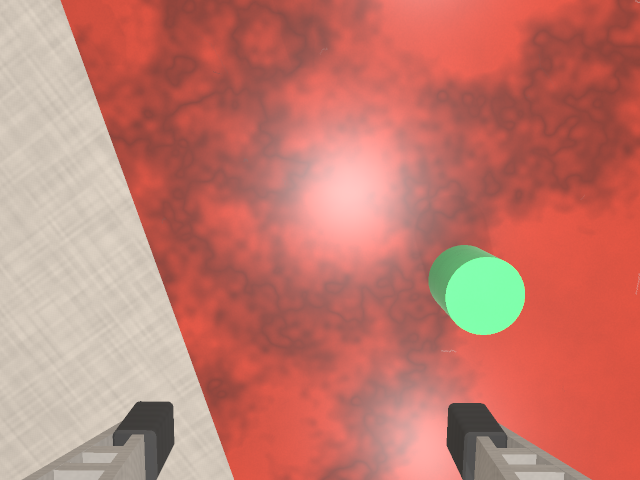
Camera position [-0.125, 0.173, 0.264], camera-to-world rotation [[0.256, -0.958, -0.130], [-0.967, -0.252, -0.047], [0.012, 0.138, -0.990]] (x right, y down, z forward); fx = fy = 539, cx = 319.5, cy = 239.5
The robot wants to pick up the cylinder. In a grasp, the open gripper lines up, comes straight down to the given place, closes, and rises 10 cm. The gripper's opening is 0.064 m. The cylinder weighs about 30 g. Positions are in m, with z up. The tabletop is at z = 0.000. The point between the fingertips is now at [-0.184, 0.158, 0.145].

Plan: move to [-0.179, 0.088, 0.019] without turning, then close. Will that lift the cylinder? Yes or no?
No

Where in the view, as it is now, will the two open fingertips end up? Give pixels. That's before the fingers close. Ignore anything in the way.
[391, 322] and [526, 323]

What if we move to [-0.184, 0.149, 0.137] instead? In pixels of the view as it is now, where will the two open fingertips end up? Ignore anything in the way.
[216, 418] and [473, 419]

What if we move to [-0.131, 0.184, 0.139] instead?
[119, 173] and [398, 176]

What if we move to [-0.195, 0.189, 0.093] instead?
[114, 357] and [309, 359]

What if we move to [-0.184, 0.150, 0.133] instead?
[215, 408] and [464, 410]

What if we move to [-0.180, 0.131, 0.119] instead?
[294, 389] and [519, 390]

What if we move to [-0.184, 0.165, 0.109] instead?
[181, 362] and [395, 363]
